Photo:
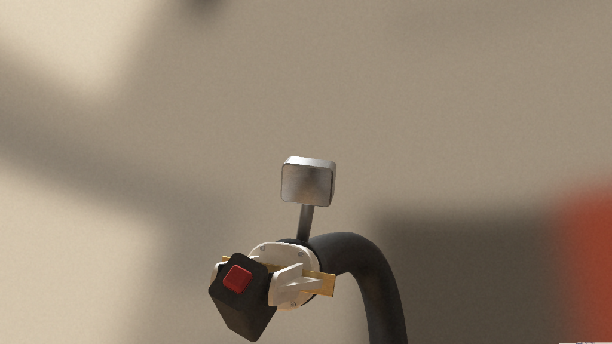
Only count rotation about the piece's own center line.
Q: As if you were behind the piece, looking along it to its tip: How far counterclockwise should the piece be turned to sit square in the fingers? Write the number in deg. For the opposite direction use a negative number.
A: -19
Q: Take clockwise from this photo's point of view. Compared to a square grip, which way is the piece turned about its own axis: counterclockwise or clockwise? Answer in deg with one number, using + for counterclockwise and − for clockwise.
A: -19
